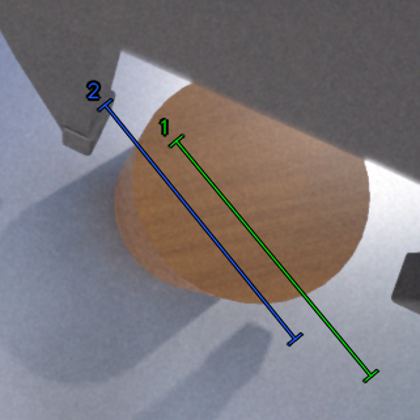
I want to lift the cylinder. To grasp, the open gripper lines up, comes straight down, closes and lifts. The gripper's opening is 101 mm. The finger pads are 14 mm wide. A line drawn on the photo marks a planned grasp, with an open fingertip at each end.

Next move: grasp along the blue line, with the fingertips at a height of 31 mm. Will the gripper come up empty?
No.
